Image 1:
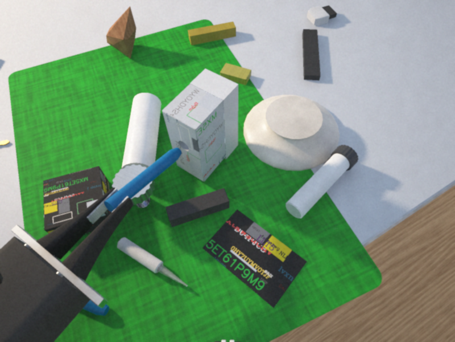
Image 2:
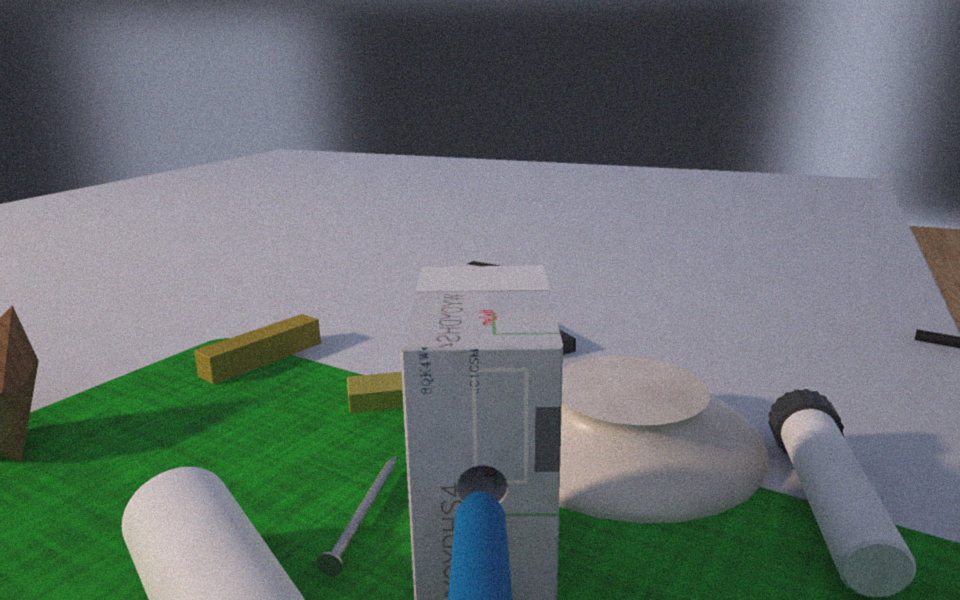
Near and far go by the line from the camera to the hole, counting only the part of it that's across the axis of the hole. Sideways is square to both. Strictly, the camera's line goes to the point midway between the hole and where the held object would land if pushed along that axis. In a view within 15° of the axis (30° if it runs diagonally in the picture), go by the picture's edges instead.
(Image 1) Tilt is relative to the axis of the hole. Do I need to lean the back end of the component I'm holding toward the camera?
No.

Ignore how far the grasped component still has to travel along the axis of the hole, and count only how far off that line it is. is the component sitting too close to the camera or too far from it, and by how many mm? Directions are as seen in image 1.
too far from the camera, 1 mm

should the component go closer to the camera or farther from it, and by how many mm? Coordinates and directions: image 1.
closer to the camera, 1 mm

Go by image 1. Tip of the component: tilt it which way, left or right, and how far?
6° to the left

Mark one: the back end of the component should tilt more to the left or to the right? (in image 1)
right

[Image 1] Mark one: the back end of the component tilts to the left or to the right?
left
